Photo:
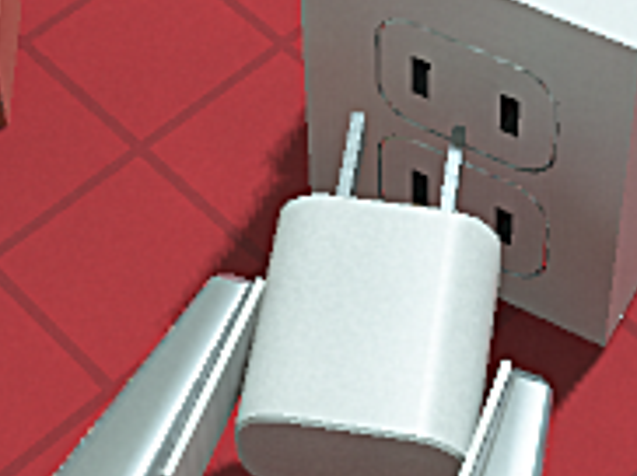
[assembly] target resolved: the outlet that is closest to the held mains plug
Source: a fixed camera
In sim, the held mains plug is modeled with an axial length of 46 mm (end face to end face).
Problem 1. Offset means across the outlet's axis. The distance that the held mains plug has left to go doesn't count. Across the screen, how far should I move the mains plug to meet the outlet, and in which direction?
3.3 mm to the right
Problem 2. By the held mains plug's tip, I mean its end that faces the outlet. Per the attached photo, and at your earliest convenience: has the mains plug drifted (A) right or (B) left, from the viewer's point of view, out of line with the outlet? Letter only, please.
B
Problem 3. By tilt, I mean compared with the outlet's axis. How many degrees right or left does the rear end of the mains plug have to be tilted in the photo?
21° left.
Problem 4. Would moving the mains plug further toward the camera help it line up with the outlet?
Yes
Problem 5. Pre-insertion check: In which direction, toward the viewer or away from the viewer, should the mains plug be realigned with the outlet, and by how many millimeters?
Toward the viewer, 3.5 mm
